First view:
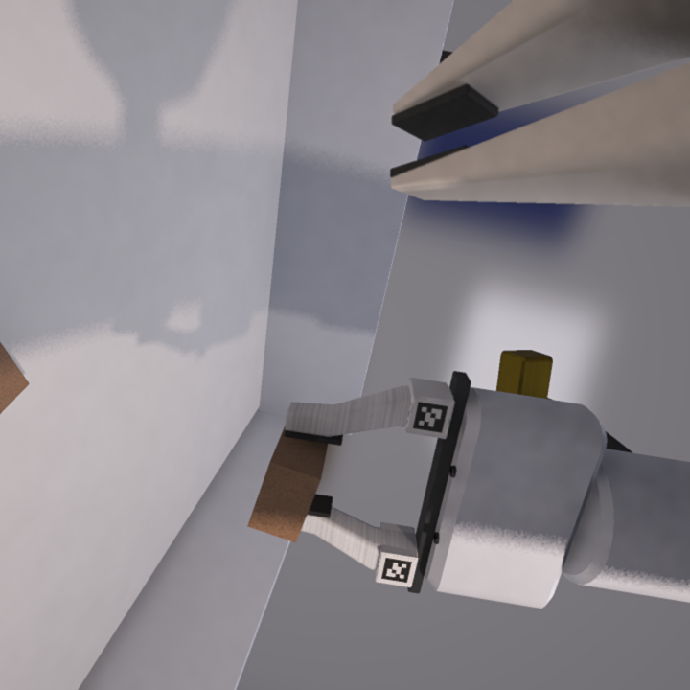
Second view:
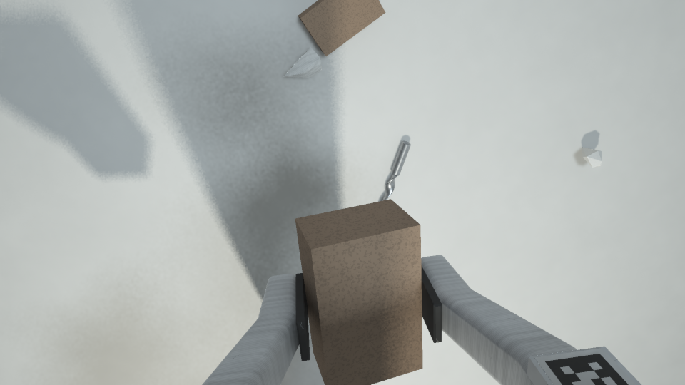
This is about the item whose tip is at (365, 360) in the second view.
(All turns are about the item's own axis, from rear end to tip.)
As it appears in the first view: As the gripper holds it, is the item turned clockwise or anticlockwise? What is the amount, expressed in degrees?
clockwise, 11 degrees

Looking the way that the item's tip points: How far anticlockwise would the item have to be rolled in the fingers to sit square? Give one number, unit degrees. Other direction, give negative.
-11

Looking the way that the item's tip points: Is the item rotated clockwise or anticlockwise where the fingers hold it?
anticlockwise
